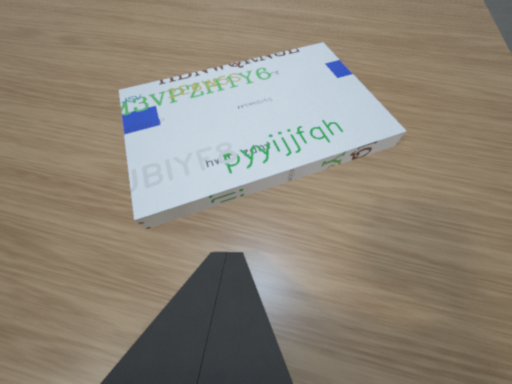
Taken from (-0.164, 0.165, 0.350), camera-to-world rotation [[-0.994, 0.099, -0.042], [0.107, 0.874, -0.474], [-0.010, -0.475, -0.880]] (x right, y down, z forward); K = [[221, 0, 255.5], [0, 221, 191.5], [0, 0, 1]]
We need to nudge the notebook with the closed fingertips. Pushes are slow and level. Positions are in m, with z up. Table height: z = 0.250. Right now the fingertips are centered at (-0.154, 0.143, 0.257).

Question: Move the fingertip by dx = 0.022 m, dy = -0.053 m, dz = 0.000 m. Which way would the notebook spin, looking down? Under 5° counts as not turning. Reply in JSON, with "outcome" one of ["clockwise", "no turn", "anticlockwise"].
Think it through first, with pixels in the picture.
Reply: The push goes from (227, 255) to (181, 157).
In the picture, it goes mostly up.
The center of mass is at (252, 117).
The push's line passes left of the center of mass.
Pushing up, left of the center of mass, turns it clockwise.
Answer: {"outcome": "clockwise"}

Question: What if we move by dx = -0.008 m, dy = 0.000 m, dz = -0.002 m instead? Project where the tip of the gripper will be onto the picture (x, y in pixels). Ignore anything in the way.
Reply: (247, 254)

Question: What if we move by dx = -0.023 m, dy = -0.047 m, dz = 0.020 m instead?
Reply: (270, 130)
